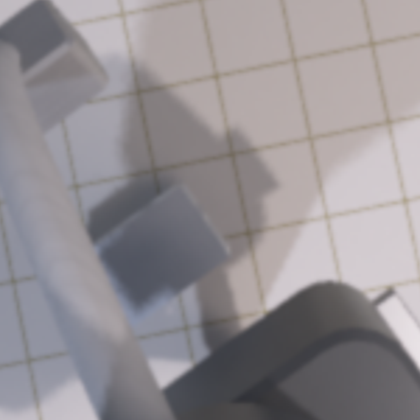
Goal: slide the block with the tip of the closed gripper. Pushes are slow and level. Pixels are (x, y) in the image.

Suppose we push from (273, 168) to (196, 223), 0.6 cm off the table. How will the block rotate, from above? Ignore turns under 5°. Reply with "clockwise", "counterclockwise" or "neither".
neither
